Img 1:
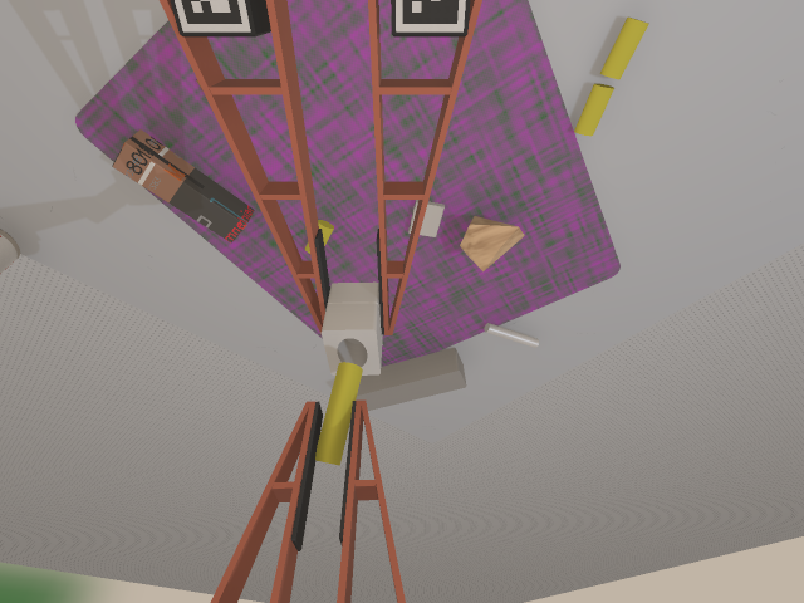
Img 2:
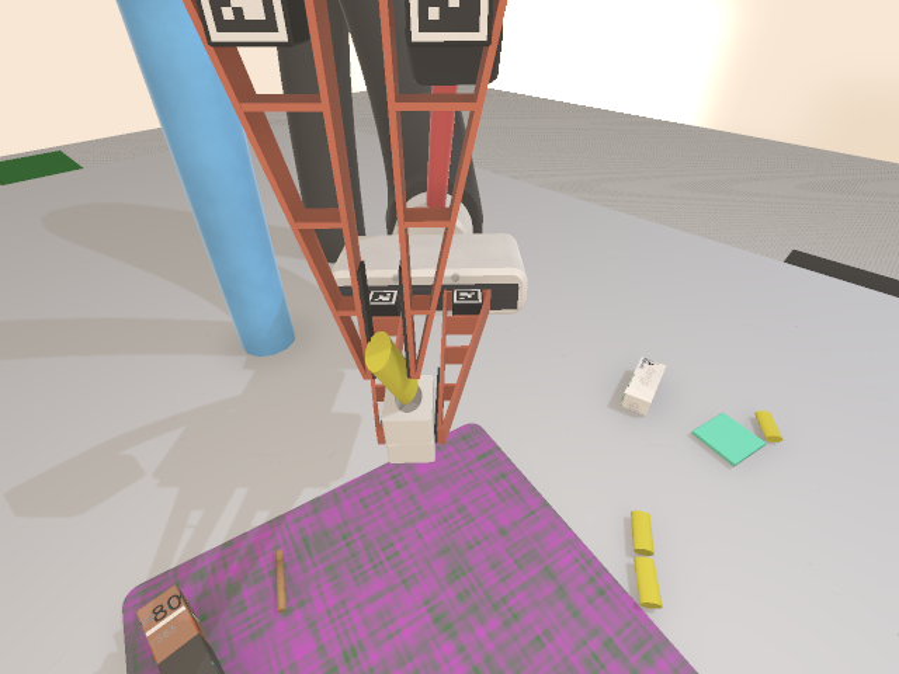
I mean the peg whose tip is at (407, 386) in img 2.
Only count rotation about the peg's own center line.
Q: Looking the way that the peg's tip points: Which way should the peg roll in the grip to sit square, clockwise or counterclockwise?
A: Counterclockwise
